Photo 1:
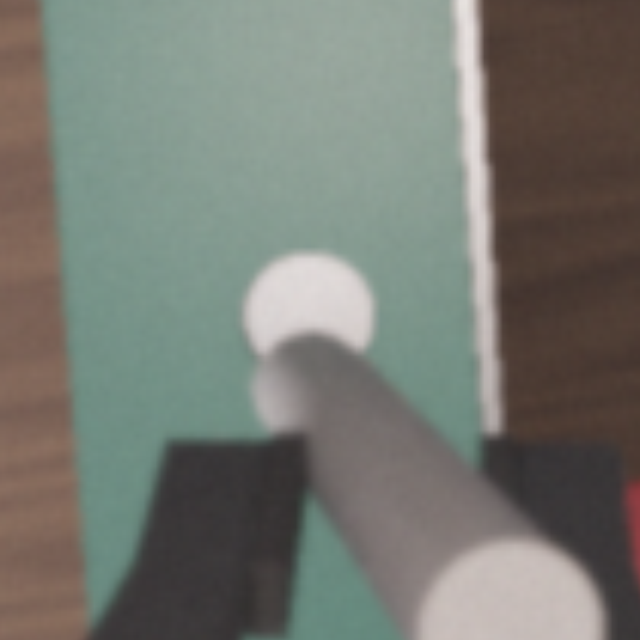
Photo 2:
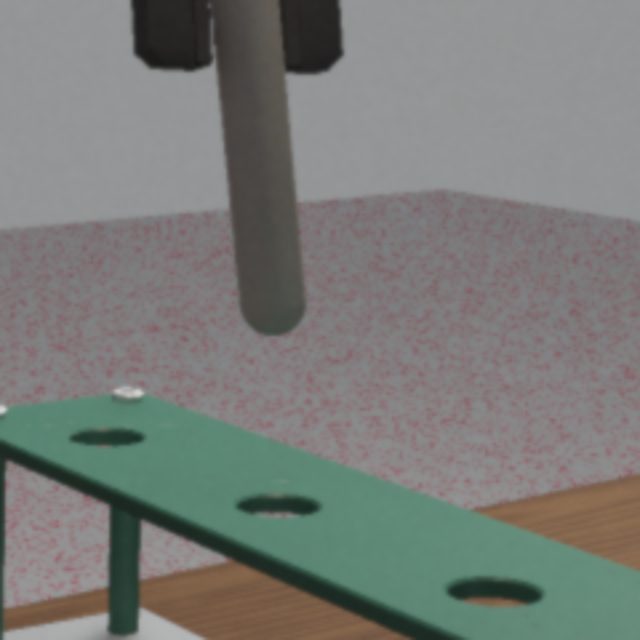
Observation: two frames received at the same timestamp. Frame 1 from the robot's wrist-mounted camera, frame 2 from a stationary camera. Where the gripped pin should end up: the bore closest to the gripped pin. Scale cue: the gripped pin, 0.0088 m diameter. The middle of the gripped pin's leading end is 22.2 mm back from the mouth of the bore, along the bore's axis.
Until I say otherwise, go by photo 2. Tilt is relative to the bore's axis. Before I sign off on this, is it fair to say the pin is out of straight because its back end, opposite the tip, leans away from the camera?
No
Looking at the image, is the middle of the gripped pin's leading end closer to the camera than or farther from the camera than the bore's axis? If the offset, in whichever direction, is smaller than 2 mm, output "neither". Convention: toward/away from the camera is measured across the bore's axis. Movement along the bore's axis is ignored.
neither
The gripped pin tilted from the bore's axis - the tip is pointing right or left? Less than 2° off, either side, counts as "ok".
right
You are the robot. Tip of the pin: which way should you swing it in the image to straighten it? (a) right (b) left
b
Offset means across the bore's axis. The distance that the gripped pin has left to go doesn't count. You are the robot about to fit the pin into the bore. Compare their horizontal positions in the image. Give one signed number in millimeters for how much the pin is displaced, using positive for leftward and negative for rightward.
+1 mm
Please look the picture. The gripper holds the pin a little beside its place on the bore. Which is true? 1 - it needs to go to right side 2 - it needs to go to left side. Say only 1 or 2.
1
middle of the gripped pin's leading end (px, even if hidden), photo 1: (304, 378)
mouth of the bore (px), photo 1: (309, 318)
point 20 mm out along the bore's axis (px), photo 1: (306, 353)
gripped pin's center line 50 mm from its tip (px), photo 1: (410, 510)
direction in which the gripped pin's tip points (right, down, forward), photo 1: [-0.15, -0.08, 0.98]
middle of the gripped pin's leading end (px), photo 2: (276, 334)
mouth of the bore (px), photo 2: (277, 504)
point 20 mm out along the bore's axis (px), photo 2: (281, 353)
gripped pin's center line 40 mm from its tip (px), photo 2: (247, 31)
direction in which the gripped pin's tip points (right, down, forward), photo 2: [0.10, 0.98, 0.15]
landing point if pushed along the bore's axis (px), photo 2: (271, 501)
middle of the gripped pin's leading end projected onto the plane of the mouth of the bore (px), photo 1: (308, 338)
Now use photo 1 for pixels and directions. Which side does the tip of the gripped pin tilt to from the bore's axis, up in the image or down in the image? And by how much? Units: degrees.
0°
